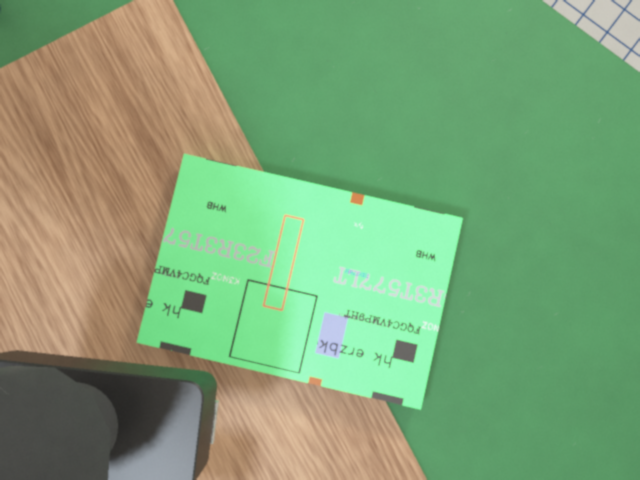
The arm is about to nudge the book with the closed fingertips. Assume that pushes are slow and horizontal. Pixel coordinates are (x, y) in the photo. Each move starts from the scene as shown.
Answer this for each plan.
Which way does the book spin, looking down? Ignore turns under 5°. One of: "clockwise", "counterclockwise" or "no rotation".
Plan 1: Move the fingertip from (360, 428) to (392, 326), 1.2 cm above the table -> counterclockwise
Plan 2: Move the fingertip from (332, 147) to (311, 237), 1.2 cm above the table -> no rotation
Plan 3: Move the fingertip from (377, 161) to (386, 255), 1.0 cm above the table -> clockwise
